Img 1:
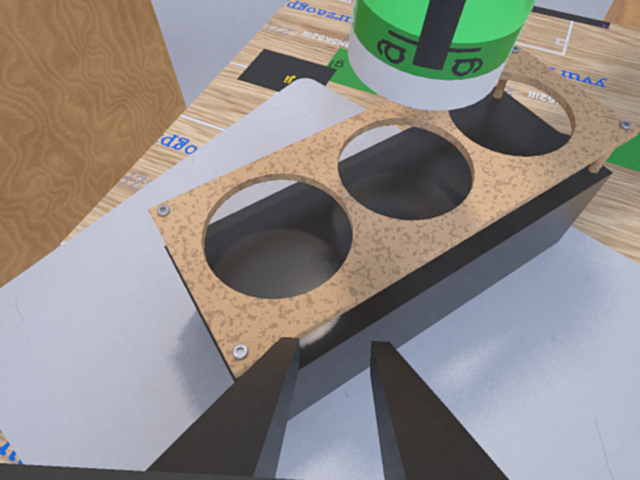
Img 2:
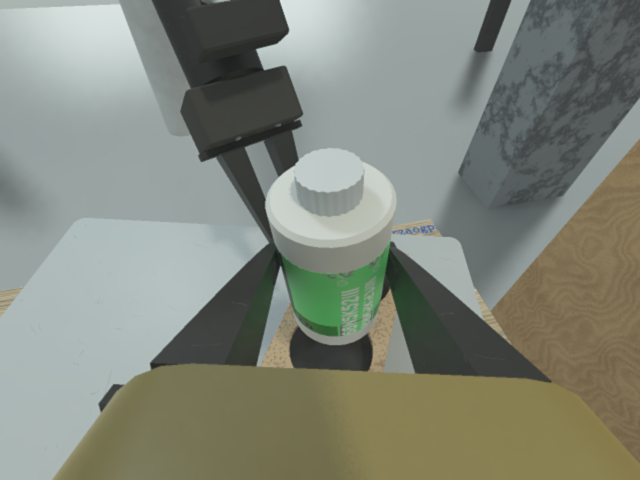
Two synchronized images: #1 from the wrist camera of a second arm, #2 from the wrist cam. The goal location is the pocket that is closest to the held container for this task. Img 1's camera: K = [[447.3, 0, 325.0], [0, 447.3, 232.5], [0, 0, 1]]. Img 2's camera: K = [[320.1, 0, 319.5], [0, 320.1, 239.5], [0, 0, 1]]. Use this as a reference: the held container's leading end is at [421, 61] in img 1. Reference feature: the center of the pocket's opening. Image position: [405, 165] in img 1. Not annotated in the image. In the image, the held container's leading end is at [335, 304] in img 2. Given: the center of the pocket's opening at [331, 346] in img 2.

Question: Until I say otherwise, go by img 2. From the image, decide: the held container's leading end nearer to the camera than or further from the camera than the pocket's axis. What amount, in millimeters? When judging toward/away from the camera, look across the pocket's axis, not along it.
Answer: further, 3.6 mm

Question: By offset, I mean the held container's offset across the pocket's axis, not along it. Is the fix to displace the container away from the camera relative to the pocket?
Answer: No

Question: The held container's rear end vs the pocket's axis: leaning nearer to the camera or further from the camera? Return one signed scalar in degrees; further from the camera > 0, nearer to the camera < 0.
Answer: -1

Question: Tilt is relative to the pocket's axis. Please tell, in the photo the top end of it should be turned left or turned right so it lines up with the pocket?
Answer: right

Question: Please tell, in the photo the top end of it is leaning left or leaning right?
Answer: left
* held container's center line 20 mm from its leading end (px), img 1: [437, 6]
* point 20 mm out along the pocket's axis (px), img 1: [412, 132]
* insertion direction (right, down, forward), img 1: [0.00, 0.56, 0.83]
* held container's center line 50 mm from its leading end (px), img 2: [333, 255]
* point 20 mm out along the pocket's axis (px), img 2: [332, 335]
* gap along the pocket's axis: 55.6 mm
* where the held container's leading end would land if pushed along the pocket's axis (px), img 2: [331, 342]
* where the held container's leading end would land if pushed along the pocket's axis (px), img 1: [400, 169]
